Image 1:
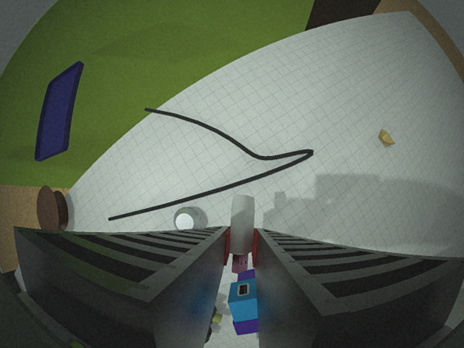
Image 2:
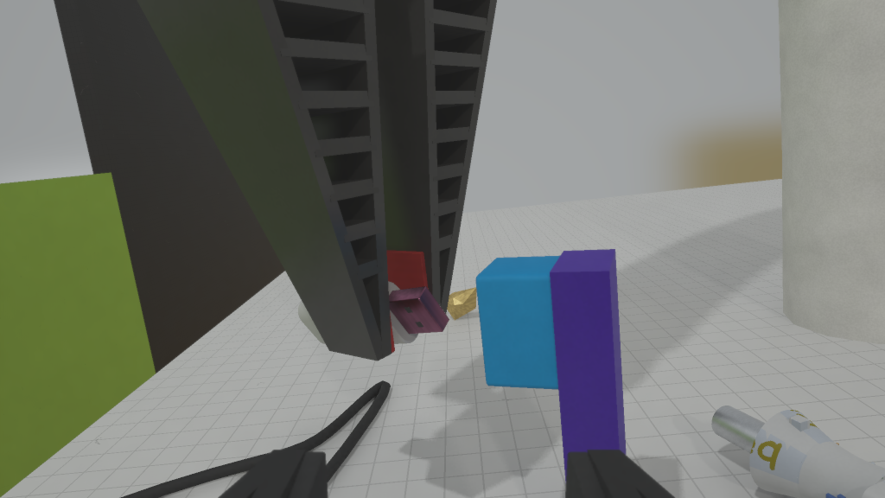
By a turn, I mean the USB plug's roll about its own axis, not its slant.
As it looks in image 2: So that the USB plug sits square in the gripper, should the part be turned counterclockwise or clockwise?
Clockwise
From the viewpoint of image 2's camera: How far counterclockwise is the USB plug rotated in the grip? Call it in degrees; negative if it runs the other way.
28.3
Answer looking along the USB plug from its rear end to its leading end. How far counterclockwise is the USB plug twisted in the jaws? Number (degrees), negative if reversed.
-28.3
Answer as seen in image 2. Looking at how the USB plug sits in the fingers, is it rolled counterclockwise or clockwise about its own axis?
Counterclockwise
